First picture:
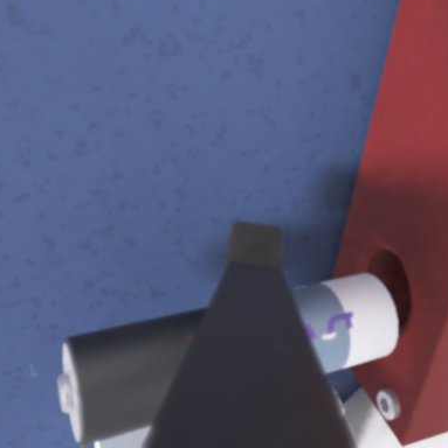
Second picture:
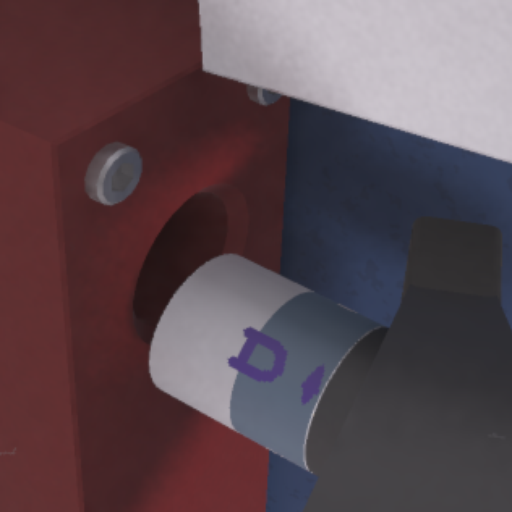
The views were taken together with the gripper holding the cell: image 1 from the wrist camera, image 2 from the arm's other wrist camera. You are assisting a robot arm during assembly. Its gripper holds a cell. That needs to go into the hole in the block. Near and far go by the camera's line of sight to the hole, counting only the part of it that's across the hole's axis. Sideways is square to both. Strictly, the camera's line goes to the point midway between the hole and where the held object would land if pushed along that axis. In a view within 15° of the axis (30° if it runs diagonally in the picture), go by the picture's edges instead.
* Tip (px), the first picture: [373, 313]
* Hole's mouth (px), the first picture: [381, 289]
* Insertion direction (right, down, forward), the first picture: [0.90, -0.06, 0.44]
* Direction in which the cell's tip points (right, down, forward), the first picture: [0.88, -0.09, 0.47]
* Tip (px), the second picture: [200, 320]
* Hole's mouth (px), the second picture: [194, 264]
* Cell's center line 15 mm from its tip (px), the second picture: [328, 386]
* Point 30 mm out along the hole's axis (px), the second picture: [452, 381]
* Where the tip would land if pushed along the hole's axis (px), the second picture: [154, 299]
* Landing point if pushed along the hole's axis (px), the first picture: [399, 308]
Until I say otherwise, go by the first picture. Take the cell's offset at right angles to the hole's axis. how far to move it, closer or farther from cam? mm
farther, 4.5 mm
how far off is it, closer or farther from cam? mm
closer, 4.5 mm
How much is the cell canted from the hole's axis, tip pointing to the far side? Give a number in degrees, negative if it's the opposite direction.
+1.6
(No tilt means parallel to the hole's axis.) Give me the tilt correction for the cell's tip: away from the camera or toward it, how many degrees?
Toward the camera, 1.6°
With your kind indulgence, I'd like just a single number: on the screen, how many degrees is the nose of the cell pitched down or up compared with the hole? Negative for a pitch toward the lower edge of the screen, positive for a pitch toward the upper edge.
+2.6°
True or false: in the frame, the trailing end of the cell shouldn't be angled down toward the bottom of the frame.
True
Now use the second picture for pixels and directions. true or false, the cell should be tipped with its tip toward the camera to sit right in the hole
true
